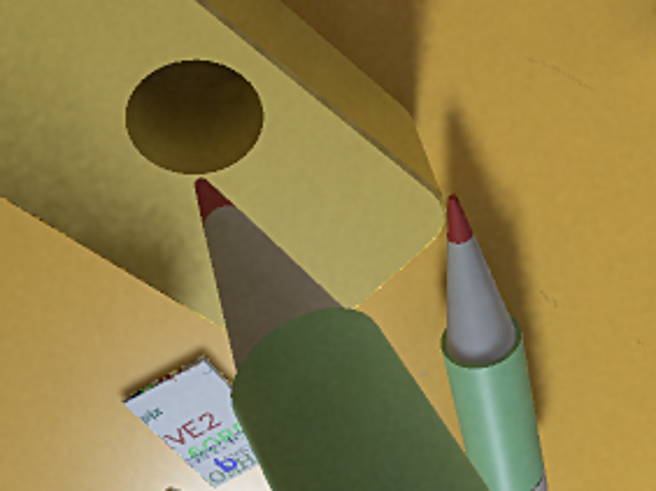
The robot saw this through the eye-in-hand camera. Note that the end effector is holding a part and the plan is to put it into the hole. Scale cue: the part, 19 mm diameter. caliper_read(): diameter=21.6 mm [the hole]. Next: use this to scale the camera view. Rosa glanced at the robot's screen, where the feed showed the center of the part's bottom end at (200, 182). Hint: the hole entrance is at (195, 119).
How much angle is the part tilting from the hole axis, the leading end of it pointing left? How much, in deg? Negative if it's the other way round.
16
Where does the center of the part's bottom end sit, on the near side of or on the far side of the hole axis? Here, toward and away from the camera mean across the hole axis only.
Near side
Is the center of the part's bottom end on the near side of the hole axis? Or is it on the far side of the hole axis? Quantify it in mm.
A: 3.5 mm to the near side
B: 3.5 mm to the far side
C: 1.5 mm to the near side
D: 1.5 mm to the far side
C
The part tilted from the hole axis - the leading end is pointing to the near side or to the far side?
Near side
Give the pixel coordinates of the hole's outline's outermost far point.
(198, 174)
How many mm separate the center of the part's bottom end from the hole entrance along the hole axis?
21.1 mm
